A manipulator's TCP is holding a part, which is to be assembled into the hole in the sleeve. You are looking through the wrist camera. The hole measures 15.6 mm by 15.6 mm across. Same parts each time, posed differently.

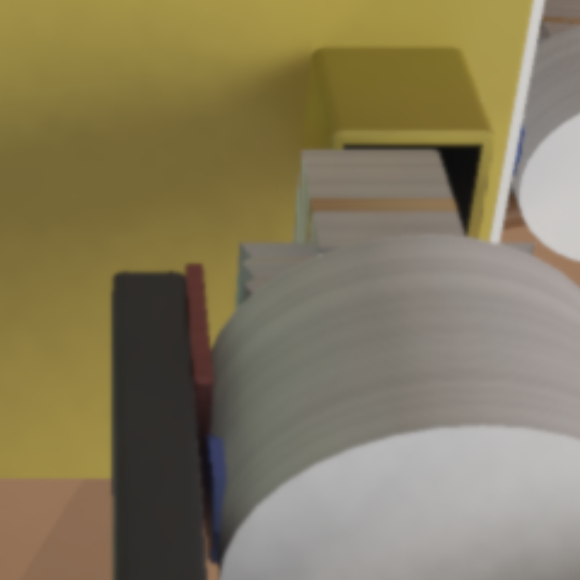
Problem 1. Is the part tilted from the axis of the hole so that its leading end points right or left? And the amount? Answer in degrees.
0°
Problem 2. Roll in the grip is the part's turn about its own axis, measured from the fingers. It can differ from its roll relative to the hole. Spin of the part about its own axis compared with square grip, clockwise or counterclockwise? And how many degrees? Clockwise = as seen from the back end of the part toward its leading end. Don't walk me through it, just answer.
0°
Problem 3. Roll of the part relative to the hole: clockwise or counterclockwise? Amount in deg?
0°
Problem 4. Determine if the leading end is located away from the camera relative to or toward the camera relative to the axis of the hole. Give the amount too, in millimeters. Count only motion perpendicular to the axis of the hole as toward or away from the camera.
toward, 1.6 mm

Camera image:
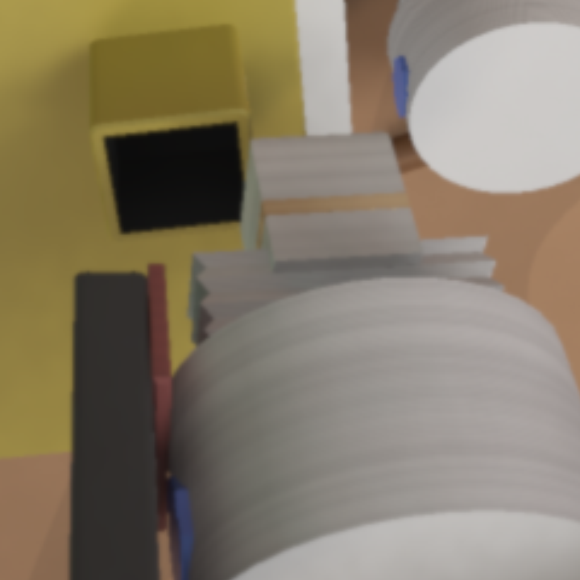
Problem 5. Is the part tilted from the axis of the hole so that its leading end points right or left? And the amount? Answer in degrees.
left, 3°
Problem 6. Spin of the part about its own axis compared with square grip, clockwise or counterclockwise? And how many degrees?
0°
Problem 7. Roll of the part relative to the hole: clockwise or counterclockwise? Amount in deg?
clockwise, 8°
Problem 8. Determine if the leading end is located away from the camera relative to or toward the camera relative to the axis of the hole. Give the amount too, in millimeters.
toward, 3.1 mm

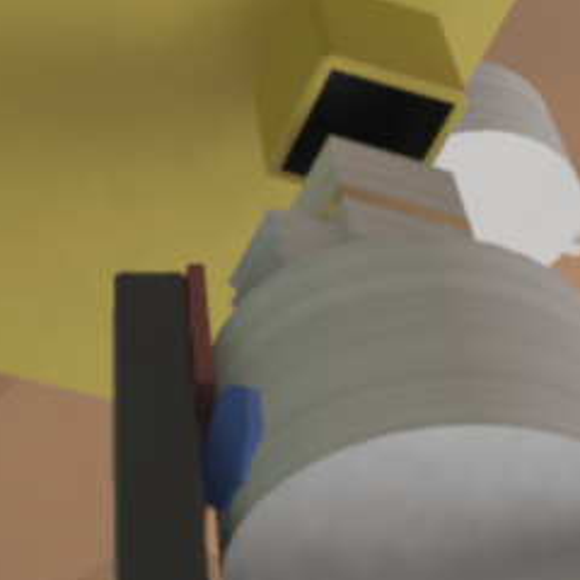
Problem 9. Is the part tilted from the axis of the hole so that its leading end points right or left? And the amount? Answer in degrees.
0°
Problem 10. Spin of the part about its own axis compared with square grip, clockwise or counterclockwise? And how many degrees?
clockwise, 20°
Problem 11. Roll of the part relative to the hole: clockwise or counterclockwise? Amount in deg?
clockwise, 1°
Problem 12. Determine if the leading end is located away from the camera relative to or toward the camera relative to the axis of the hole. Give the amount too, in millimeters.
away, 3.1 mm

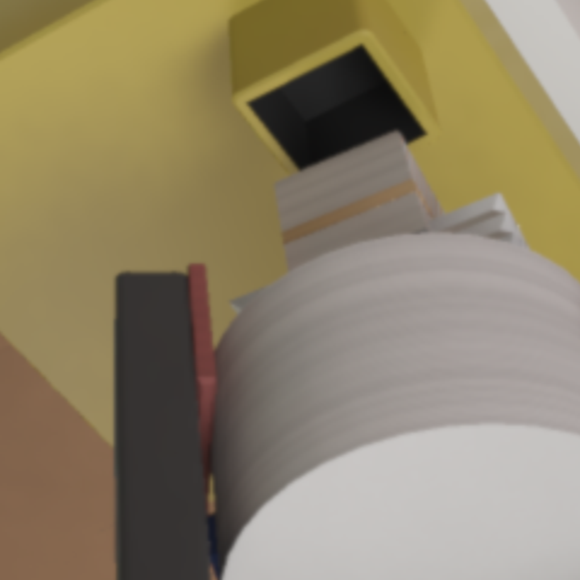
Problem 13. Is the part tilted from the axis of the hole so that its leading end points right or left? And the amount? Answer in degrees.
left, 3°
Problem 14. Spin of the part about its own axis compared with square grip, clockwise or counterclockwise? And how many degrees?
counterclockwise, 29°
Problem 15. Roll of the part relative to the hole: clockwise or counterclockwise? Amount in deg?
clockwise, 6°
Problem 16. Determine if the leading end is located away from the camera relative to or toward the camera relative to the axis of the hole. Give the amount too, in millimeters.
away, 4.9 mm

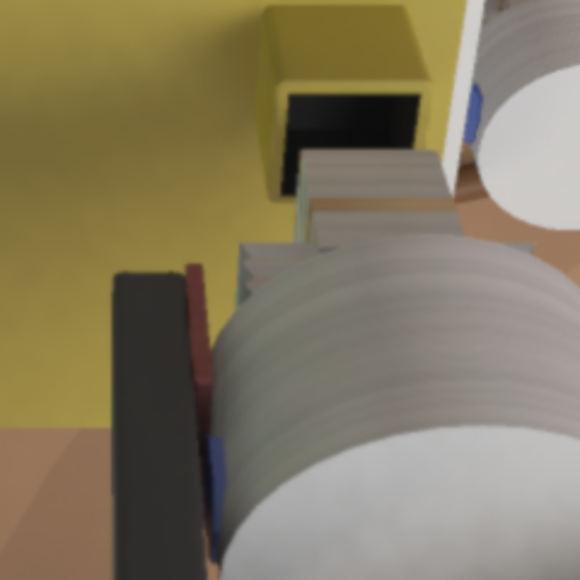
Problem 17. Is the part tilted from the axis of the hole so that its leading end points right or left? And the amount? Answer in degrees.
0°
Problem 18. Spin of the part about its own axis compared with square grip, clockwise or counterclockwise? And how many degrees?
0°
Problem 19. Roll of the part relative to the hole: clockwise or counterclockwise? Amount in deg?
0°
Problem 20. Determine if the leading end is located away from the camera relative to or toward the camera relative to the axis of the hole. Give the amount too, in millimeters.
0.0 mm

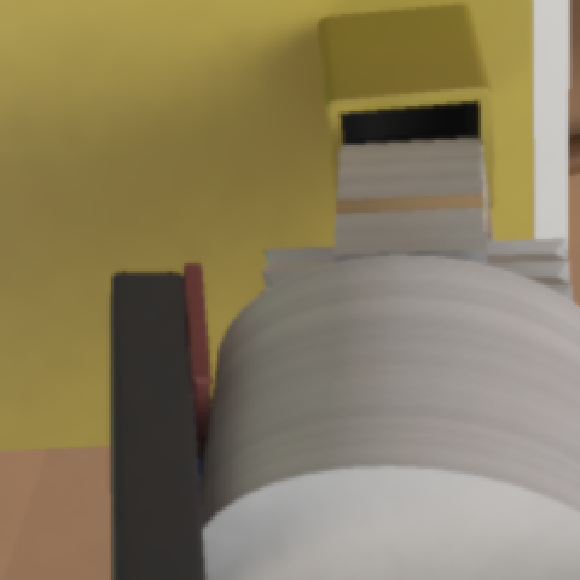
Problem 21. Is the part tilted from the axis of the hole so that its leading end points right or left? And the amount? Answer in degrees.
right, 7°
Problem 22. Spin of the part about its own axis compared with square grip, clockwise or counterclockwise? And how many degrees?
counterclockwise, 14°
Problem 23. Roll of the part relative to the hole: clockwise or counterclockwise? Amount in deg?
counterclockwise, 4°
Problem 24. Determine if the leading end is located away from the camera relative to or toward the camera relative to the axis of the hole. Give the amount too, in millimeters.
0.0 mm

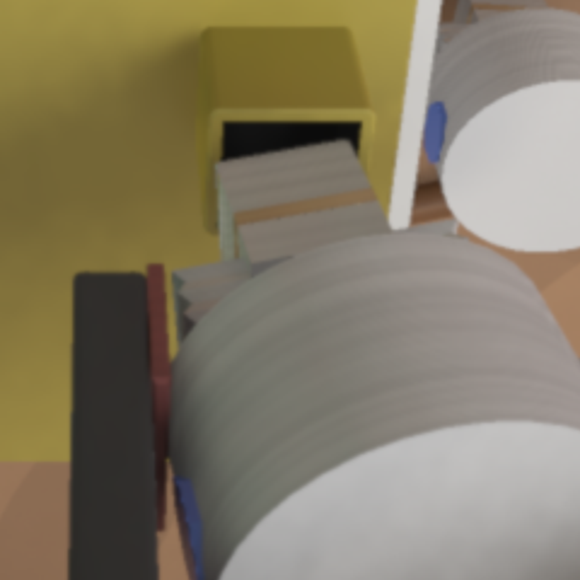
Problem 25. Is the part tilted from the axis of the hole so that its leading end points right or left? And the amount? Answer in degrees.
left, 9°
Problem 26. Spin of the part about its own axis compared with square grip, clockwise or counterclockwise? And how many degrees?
counterclockwise, 5°
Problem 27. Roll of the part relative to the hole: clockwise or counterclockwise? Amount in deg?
counterclockwise, 5°
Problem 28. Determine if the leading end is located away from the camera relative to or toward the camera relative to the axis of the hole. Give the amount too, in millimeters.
away, 1.8 mm

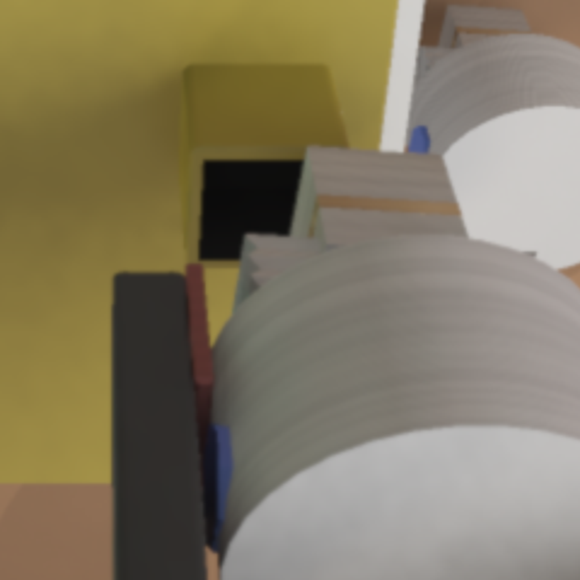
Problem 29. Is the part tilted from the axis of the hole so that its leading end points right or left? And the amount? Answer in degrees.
0°
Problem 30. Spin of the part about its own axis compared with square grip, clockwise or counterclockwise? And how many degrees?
clockwise, 4°
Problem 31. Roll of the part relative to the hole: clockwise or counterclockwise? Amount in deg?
clockwise, 4°
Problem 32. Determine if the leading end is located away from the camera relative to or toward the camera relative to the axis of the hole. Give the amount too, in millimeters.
toward, 2.2 mm
